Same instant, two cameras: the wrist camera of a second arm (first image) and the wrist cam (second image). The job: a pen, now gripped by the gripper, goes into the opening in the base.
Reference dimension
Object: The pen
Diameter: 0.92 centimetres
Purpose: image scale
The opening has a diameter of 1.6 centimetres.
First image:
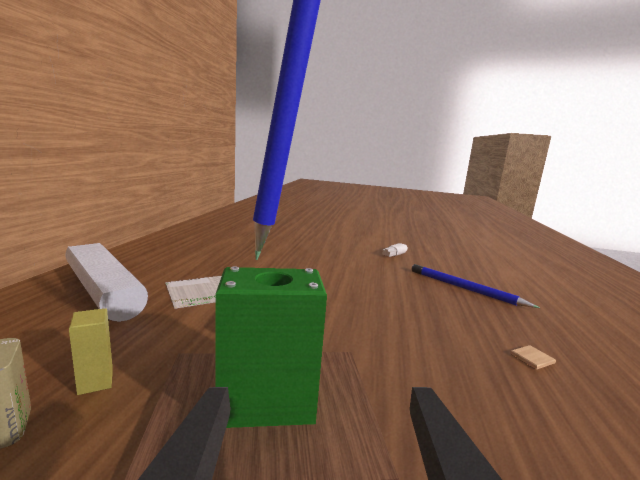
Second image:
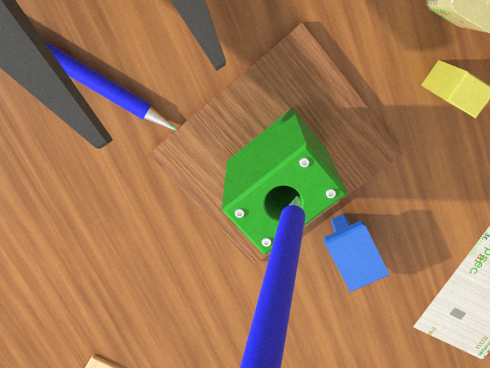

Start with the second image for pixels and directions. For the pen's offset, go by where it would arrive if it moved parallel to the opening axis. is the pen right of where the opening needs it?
yes
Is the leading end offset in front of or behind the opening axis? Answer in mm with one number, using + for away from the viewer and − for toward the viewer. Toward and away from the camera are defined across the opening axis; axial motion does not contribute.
-5.7
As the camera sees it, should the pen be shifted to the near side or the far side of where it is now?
the far side
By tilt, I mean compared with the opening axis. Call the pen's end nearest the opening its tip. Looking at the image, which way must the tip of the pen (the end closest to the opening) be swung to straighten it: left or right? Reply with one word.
left
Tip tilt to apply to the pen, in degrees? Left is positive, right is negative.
+10°
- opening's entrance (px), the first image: (274, 278)
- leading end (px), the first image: (256, 259)
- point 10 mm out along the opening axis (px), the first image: (274, 257)
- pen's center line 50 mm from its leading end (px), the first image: (278, 145)
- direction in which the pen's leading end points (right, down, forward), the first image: [-0.23, 0.91, 0.33]
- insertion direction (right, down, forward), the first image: [-0.08, 0.96, 0.27]
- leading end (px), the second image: (297, 197)
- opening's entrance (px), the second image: (283, 203)
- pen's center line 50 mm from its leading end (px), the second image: (283, 259)
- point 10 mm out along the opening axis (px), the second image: (285, 213)
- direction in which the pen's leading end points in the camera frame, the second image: [0.18, -0.37, 0.91]
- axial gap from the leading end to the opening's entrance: 9.6 mm
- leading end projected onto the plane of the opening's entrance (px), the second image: (295, 188)
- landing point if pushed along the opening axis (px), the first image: (255, 279)
